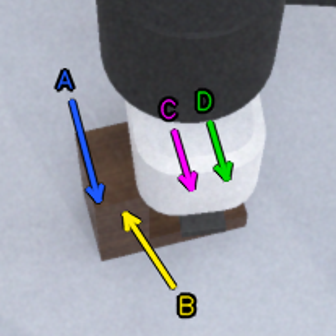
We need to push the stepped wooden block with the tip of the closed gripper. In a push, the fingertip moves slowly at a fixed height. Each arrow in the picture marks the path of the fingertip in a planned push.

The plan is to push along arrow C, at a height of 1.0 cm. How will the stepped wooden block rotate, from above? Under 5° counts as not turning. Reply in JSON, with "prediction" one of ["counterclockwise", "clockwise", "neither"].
{"prediction": "clockwise"}
